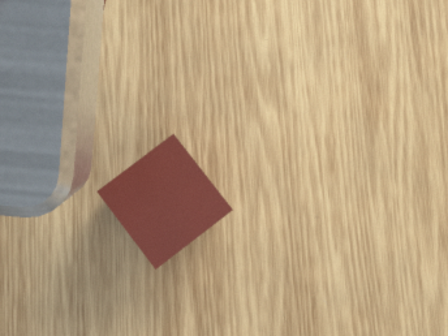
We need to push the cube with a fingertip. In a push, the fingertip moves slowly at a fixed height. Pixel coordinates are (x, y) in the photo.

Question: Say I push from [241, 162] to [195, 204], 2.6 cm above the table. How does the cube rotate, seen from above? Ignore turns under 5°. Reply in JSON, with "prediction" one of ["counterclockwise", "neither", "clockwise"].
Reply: {"prediction": "clockwise"}
